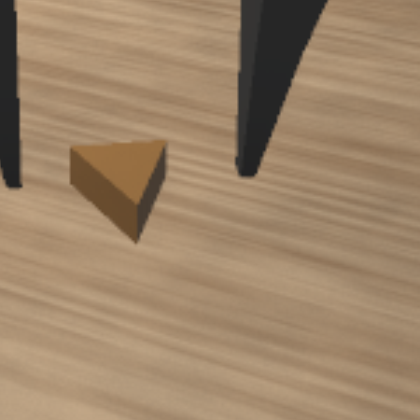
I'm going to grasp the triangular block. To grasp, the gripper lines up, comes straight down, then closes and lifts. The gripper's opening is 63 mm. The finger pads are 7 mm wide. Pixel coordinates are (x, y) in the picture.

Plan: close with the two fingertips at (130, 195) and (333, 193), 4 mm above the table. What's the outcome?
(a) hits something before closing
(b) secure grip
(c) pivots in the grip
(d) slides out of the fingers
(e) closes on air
a
